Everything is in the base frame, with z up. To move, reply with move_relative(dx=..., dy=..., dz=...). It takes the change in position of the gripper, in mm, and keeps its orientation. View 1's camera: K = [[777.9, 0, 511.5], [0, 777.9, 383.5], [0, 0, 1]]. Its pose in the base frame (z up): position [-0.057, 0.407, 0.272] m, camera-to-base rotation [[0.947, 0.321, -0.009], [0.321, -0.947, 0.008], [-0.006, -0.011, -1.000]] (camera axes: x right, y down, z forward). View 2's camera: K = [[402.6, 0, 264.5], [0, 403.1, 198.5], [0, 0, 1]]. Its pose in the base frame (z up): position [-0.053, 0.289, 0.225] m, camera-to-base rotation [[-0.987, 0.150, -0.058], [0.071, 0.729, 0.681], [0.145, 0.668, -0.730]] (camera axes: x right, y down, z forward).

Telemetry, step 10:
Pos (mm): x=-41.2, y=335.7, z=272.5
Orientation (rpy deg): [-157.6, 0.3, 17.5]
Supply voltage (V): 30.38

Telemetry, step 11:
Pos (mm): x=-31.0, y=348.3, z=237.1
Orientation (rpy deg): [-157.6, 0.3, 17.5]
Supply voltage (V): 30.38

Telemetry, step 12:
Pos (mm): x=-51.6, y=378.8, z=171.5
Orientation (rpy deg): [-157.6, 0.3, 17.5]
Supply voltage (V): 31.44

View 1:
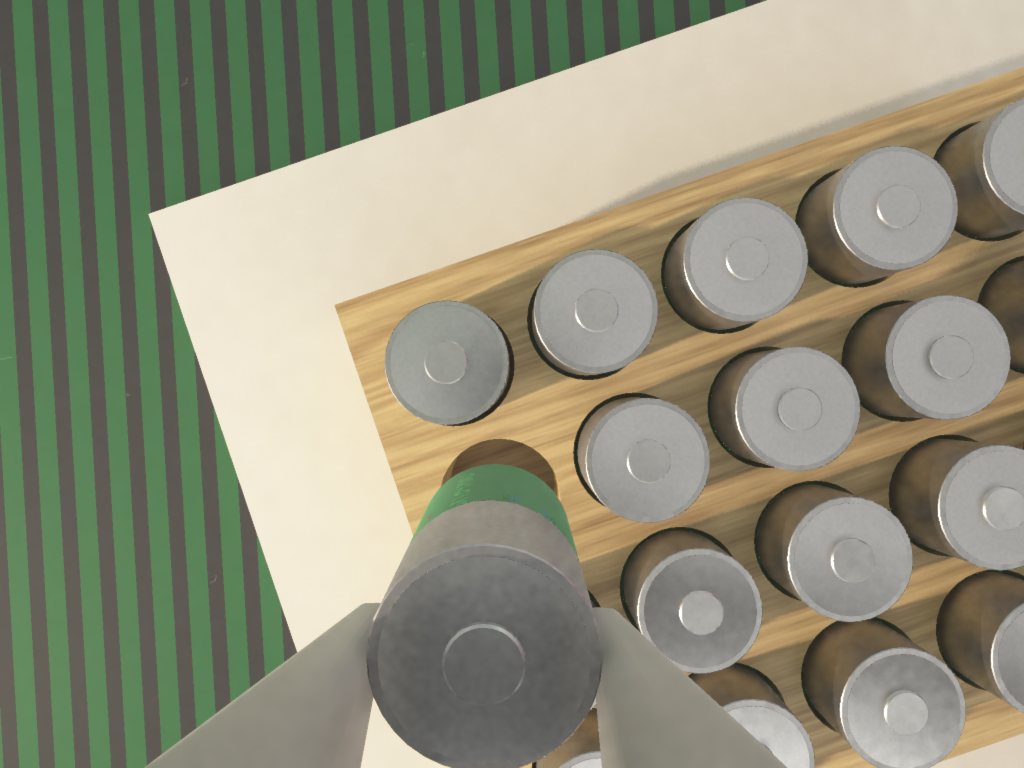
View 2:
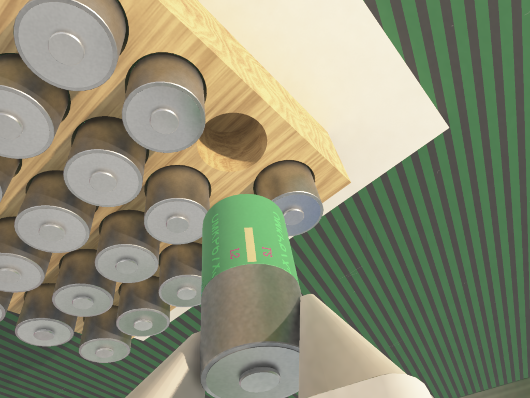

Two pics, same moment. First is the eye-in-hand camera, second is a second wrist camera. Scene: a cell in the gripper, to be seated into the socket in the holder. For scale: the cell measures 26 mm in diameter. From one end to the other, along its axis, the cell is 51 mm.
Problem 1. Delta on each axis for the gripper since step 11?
x=-20.6, y=30.5, z=-65.6

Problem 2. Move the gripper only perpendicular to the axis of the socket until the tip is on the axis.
move_relative(dx=-0.2, dy=0.2, dz=0.0)
